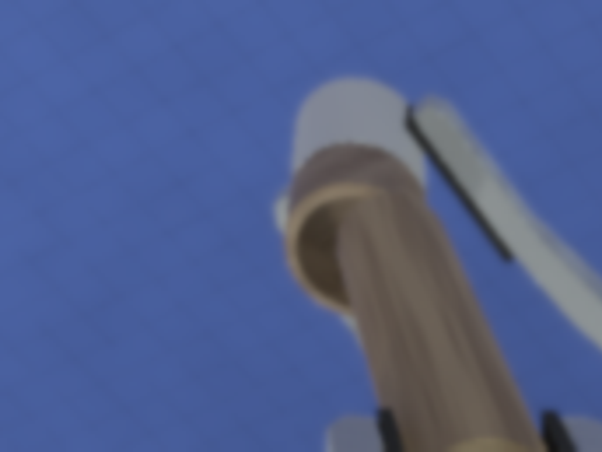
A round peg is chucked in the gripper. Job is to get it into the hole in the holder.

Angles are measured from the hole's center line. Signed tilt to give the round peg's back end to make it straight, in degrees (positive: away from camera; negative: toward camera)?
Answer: +6°
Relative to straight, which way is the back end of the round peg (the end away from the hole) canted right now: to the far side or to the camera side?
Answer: Camera side
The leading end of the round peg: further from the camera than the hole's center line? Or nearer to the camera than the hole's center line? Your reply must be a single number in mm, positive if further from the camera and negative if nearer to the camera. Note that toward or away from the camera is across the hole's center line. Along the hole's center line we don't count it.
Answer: -8.3
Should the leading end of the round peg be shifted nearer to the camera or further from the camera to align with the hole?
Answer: Further
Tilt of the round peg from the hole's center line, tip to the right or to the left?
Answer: Left
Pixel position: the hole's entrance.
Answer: (357, 253)
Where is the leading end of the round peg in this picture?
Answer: (392, 246)
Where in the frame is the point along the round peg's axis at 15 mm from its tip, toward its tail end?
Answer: (425, 338)
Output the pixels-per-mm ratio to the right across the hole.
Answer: 9.4
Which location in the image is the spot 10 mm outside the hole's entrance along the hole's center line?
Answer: (356, 315)
